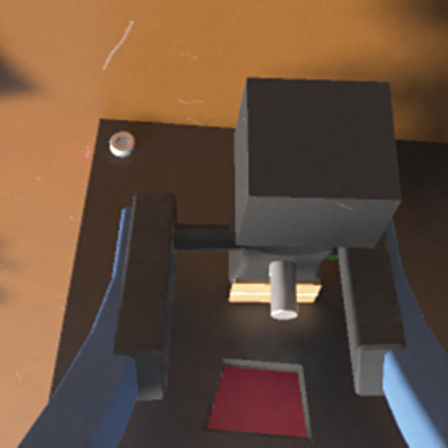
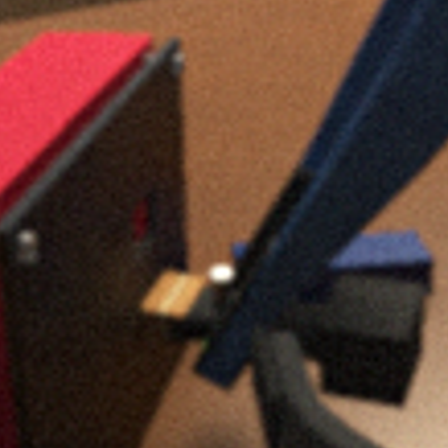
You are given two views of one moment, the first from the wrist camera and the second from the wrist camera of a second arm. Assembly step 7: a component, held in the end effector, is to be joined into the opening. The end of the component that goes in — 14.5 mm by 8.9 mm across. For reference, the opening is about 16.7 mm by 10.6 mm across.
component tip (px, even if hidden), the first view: (270,277)
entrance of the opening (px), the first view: (259,398)
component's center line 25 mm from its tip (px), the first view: (289,225)
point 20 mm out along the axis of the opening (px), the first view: (258,365)
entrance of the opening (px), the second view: (146,222)
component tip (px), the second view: (154,306)
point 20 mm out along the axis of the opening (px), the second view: (238,229)
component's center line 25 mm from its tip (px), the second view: (263,323)
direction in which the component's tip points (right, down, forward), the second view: [-0.92, -0.13, 0.38]
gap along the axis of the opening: 1.0 mm
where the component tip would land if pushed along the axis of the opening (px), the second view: (150,306)
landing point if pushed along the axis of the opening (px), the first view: (270,279)
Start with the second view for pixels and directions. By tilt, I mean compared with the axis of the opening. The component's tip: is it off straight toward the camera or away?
Away, by 6°.
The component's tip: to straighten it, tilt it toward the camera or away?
Toward, by 6°.
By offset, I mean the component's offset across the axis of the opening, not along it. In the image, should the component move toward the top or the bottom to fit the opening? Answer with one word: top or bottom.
top
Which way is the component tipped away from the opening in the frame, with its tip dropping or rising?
rising
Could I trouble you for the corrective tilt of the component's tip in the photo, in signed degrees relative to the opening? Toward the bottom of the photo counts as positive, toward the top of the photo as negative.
+3°
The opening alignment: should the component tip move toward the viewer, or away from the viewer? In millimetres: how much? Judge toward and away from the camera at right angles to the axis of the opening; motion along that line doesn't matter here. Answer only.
9.1 mm toward
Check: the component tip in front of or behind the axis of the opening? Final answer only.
behind
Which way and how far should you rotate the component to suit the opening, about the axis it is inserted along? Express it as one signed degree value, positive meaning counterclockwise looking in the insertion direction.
-6°
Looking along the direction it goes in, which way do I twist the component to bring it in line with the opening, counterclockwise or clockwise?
Twist it 6° clockwise.
